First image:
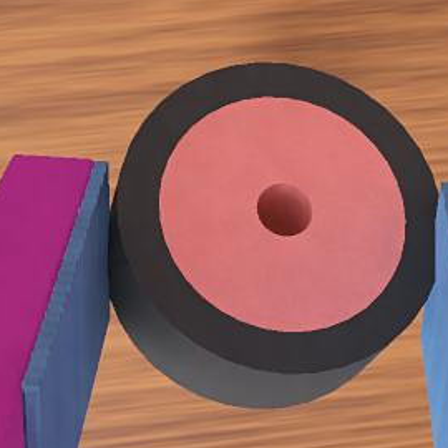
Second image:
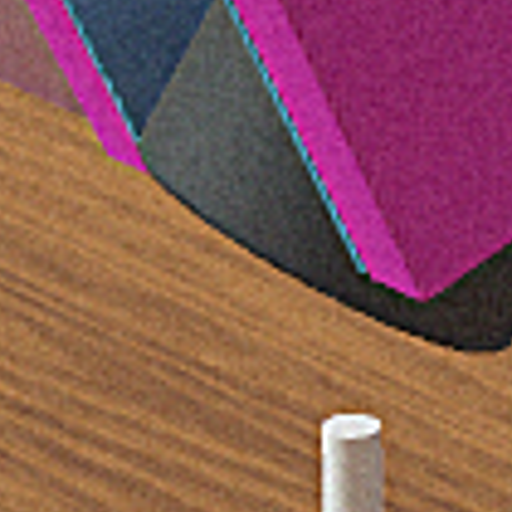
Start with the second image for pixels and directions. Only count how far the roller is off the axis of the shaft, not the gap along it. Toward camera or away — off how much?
2.2 mm away from the camera.

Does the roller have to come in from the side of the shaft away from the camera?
Yes

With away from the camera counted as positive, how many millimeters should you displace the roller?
-2.2 mm

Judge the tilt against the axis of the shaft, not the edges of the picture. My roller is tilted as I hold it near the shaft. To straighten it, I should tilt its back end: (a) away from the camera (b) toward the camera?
b

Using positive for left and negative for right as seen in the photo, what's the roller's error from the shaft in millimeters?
+2.2 mm

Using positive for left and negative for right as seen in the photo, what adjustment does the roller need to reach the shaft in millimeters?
-2.2 mm

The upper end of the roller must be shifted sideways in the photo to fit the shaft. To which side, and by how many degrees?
Left, 31°
